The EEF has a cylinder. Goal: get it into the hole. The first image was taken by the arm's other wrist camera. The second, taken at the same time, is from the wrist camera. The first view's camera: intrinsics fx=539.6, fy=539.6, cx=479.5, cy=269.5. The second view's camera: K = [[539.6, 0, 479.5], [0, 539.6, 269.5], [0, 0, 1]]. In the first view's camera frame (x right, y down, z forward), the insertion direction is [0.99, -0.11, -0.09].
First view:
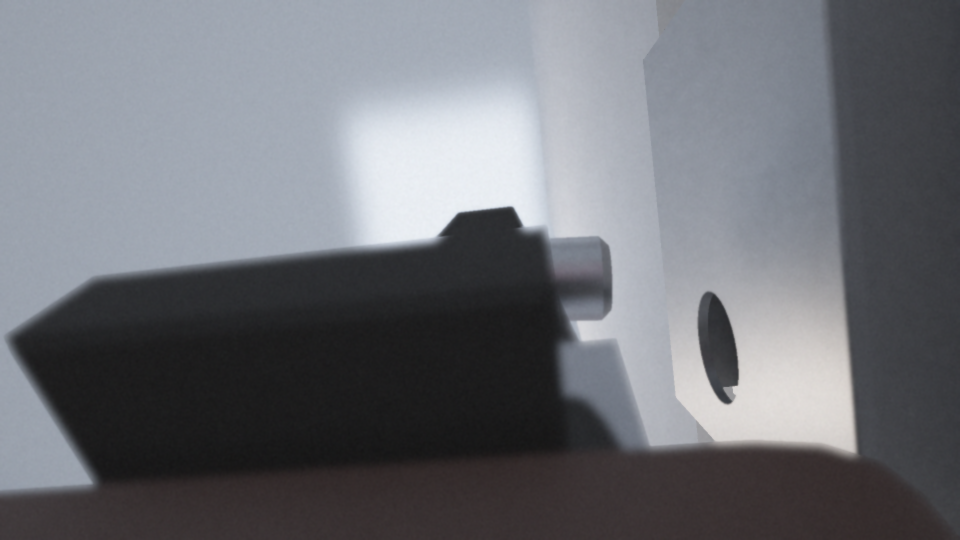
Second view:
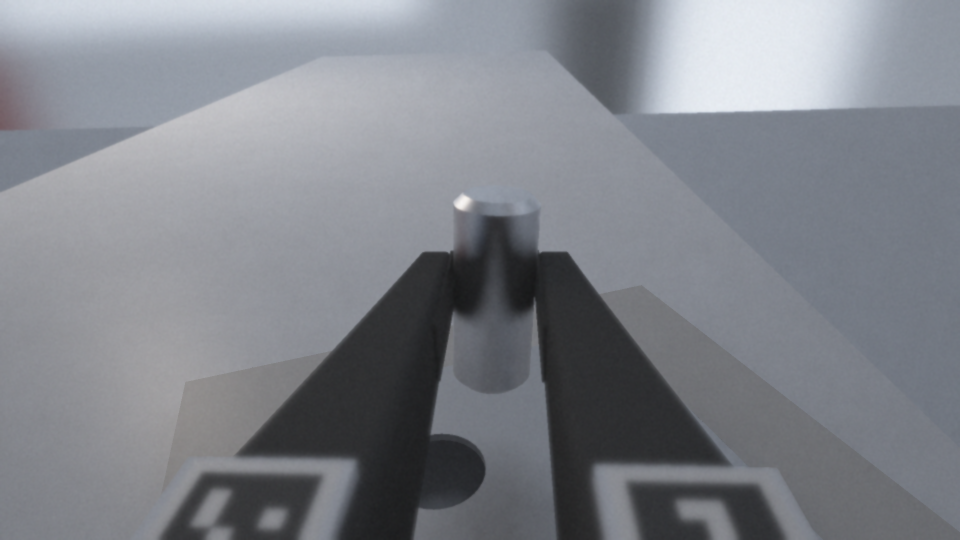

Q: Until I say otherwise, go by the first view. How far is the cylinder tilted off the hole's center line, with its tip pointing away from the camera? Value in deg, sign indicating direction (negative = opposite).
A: -3
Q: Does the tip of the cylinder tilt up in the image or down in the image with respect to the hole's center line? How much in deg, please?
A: 5° down
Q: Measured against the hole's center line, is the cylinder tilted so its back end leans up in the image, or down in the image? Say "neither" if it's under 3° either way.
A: Up
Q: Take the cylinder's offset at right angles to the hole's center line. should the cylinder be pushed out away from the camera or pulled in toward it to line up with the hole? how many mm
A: pulled in toward the camera, 2.6 mm
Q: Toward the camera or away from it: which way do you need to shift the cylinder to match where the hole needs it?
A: Toward
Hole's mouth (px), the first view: (716, 347)
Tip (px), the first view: (609, 277)
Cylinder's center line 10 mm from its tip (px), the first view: (562, 279)
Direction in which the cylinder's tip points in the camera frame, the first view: [0.99, -0.04, -0.15]
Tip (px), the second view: (491, 376)
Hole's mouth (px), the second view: (438, 468)
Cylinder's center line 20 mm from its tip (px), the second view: (493, 301)
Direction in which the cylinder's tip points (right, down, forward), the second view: [-0.02, 0.92, 0.39]
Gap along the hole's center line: 19.2 mm
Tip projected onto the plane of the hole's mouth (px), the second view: (492, 435)
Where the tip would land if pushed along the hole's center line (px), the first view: (700, 267)
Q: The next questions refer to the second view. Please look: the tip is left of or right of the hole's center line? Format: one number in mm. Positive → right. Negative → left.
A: 13.9
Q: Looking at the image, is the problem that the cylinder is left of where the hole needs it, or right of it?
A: It's right of it.
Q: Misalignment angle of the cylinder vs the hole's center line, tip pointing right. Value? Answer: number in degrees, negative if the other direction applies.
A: -3
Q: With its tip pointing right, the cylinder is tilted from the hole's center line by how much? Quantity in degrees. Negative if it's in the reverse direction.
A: -3
